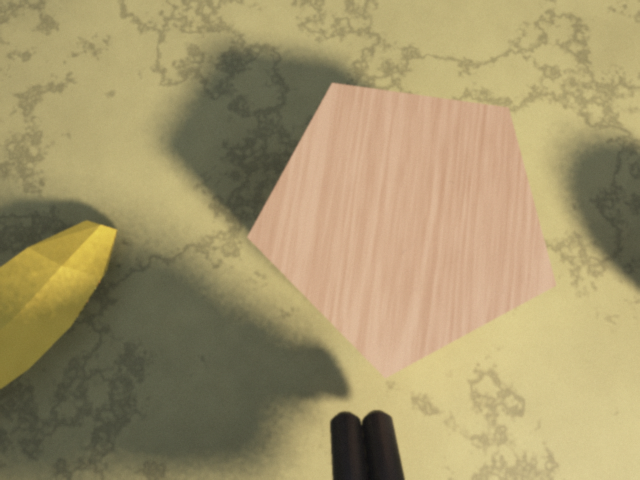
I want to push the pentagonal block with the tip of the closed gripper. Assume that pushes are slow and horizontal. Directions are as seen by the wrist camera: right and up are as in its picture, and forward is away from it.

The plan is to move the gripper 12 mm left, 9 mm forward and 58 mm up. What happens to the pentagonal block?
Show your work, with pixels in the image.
The push goes from [360, 419] to [321, 233].
In the image, it goes mostly up.
The center of mass is at [389, 227]. Projected to the push's height, it's at [384, 232].
The push's line passes left of the center of mass.
Pushing up, left of the center of mass, turns it clockwise.
Answer: It slides, and turns clockwise by about 30° (seen from above).
